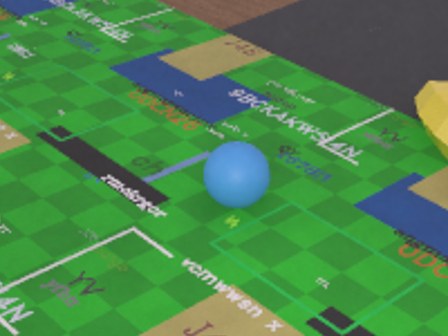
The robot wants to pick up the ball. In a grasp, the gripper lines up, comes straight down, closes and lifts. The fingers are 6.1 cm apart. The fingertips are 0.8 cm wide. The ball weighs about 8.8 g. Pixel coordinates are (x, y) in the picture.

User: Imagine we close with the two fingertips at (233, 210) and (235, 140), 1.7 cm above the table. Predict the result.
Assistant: It's held firmly, and lifts cleanly.
